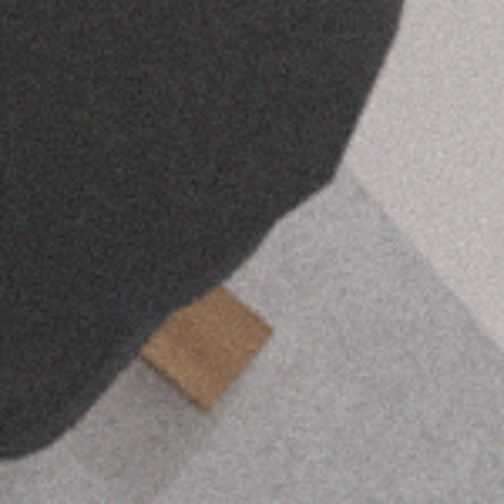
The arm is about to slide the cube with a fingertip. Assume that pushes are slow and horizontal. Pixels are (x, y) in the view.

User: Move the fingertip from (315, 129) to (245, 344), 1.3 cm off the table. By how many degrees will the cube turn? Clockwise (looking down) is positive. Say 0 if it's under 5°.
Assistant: 27
